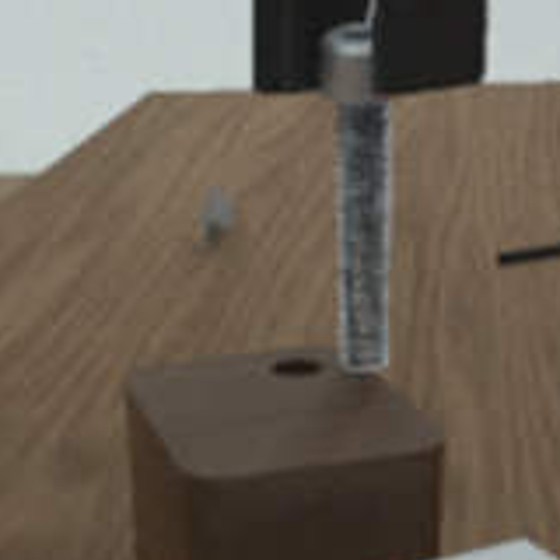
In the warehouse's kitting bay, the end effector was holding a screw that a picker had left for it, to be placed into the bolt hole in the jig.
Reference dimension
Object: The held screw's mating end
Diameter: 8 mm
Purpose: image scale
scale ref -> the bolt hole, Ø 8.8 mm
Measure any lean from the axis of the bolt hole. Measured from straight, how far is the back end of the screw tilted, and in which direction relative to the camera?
10°, toward the camera
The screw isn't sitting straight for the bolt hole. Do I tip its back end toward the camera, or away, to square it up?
Away
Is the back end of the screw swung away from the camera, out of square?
No
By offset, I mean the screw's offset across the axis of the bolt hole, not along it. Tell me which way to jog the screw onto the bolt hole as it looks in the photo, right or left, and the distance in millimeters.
Left, 11.0 millimeters
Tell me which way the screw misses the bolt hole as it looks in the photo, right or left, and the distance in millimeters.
Right, 11.0 millimeters
